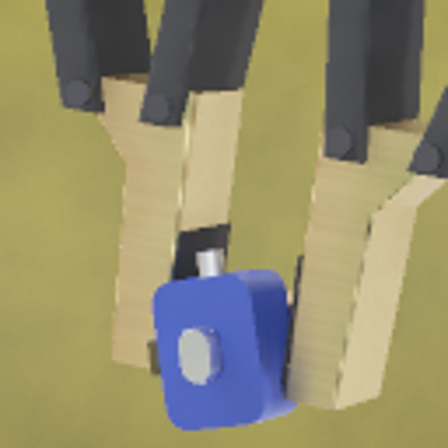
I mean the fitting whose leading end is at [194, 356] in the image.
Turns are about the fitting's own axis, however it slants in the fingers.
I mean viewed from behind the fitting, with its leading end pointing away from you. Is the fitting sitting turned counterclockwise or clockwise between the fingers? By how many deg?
clockwise, 17°
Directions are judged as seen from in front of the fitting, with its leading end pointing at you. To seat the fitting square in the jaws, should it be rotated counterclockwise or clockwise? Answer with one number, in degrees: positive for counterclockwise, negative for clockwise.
-17
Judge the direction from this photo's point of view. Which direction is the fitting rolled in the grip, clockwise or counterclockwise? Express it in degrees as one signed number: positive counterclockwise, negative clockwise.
17
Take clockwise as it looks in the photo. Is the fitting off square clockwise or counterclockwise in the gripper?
counterclockwise
